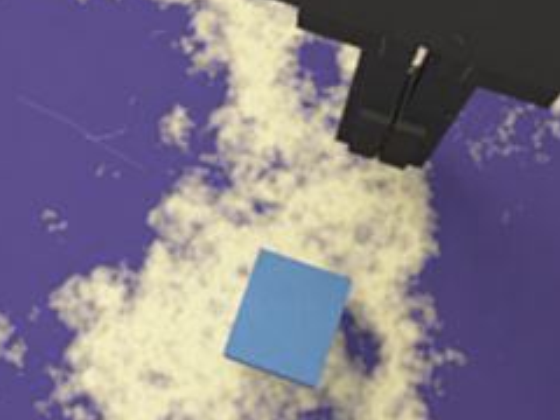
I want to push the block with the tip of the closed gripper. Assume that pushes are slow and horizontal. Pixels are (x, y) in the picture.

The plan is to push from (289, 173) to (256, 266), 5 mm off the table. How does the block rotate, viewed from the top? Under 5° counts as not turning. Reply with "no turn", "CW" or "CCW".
CCW
